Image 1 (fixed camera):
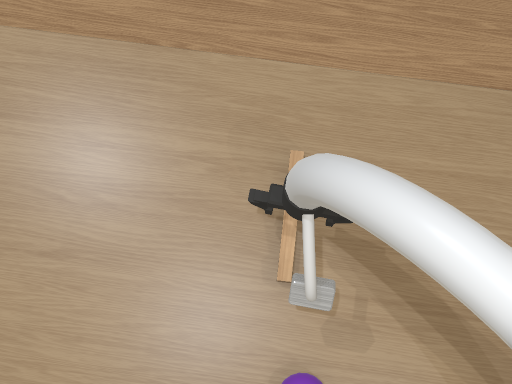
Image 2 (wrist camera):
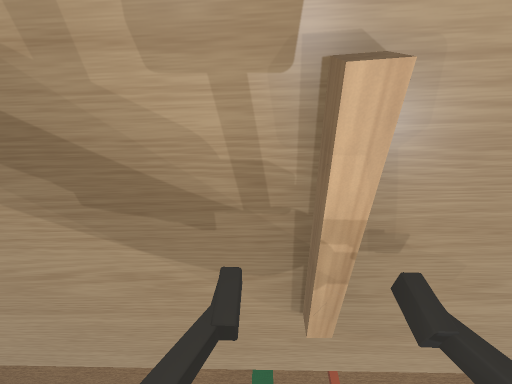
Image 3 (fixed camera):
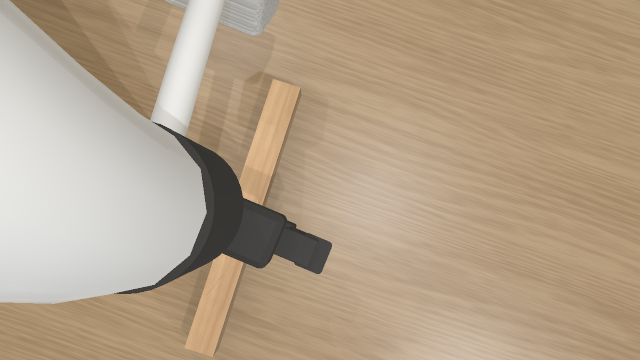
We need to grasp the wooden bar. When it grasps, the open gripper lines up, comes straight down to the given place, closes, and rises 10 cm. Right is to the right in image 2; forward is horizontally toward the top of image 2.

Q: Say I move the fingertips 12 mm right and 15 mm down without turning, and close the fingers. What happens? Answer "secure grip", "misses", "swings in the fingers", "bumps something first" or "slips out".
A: secure grip

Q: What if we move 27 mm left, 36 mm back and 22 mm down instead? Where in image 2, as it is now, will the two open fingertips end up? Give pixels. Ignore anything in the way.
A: [206, 277] and [318, 281]

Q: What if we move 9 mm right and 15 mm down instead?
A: [261, 251] and [398, 255]
